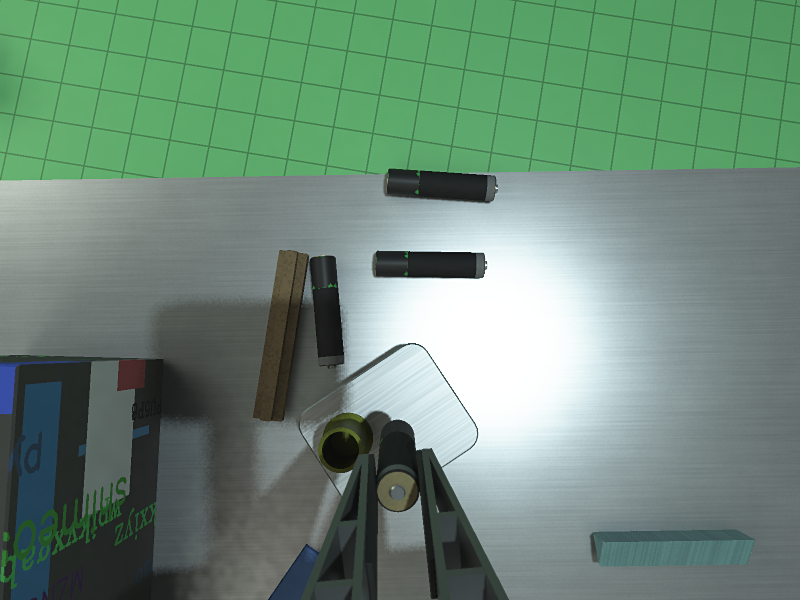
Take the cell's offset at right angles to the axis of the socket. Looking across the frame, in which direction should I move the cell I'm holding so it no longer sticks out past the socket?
To the left.

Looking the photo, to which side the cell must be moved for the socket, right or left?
Left

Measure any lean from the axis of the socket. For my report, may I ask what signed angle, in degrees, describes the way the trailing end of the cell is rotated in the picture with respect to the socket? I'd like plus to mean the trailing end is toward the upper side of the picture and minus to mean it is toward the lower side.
-9°

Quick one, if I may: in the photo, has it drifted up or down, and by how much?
Up, 7 mm

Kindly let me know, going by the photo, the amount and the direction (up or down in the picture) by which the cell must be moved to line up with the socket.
Down, 7 mm

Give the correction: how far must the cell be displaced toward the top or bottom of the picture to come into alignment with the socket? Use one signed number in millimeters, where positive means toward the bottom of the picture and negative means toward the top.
+7 mm
